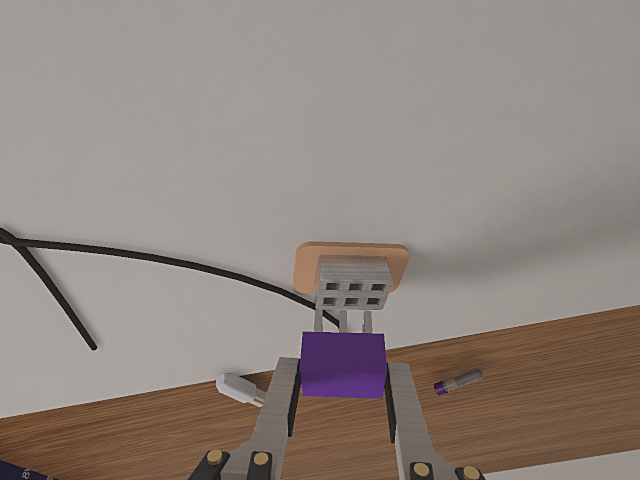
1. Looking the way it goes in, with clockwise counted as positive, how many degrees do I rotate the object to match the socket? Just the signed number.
+8
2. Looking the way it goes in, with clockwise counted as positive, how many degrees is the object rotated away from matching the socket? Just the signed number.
-8
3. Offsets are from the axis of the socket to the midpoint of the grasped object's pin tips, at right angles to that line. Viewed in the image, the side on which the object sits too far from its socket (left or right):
Left
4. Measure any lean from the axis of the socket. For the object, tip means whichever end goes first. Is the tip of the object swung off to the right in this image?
Yes.
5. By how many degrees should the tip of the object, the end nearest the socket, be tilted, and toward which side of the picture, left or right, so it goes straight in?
7° to the left
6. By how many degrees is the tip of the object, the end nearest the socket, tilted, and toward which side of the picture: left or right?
7° to the right
